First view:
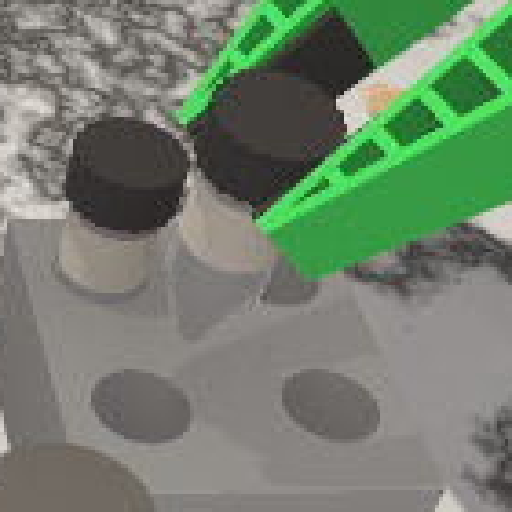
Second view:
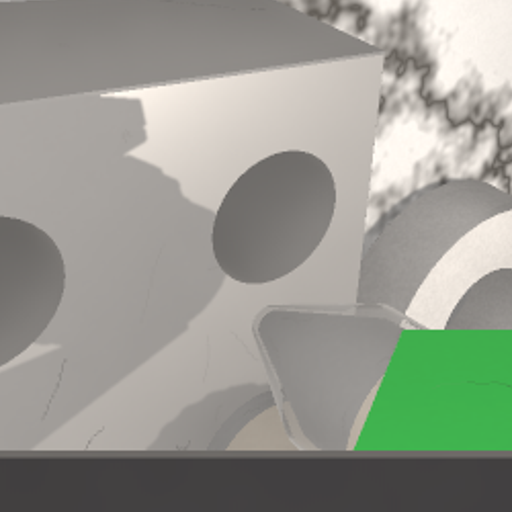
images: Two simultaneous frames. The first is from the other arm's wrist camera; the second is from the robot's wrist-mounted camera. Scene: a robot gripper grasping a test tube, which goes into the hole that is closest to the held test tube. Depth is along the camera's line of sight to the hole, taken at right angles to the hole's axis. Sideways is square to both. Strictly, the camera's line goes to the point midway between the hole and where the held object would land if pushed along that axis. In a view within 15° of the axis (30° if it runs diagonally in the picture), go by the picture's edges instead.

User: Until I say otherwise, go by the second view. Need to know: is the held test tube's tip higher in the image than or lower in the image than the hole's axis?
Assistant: Lower

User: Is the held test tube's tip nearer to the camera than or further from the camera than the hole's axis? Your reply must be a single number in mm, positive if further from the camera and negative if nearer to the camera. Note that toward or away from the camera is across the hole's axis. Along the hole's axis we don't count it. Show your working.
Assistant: The second view: tip at (268,322), hole at (277,218)
The first view: tip at (188,337), hole at (141,405)
Let g be the gap along the axis, d the offset away from the second view's camera, and s the offset downward in the second view
s ≈ 10.0 mm
In the second view it looks 6.1 mm out along the axis: 0.7 g + 0.71 d - 0.04 s = 6.1
In the first view it looks 4.1 mm across the axis (right is positive): -0.94 d + 0.33 s = 4.1
Solving: g = 10.1 mm, d = -0.9 mm
=> -0.9

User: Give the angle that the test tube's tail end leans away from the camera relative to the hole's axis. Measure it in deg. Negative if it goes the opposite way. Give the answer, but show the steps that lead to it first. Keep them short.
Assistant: If it were straight, the test tube would be seen about 48° from end-on
It's seen about 43° from end-on
Its tail end leans 48 - 43 = 5° nearer to the camera, so its tip points further from the camera
=> -5
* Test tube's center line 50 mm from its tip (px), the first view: (277,117)
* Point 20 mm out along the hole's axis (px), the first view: (168,321)
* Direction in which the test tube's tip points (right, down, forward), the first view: [-0.13, 0.66, 0.74]
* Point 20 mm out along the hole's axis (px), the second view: (382,292)
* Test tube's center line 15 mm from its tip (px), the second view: (351,379)
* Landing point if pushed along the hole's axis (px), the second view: (219,281)
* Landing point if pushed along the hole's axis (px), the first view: (174,379)

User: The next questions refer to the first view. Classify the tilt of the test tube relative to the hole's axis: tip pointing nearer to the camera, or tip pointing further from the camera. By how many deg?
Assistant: Further, 5°

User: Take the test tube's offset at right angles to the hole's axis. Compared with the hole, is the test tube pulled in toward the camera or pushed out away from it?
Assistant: Pushed out
